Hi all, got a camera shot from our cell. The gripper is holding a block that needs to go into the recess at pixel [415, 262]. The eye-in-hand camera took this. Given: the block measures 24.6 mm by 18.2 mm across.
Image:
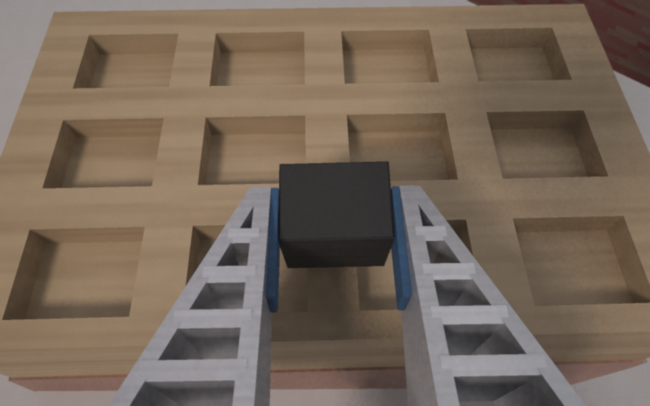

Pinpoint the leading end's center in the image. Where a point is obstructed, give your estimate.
(334, 233)
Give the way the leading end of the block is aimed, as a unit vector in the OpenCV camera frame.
[0.02, 0.37, 0.93]
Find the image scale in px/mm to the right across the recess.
3.7
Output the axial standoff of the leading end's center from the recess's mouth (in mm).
7.9 mm
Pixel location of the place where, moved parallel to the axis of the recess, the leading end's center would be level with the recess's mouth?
(334, 246)
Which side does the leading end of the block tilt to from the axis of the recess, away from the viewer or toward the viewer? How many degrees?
away, 8 degrees
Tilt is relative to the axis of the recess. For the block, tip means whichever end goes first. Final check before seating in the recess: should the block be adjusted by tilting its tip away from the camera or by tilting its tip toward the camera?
It should be adjusted by tilting its tip 8° toward the camera.
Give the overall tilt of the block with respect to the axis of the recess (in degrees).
8 degrees
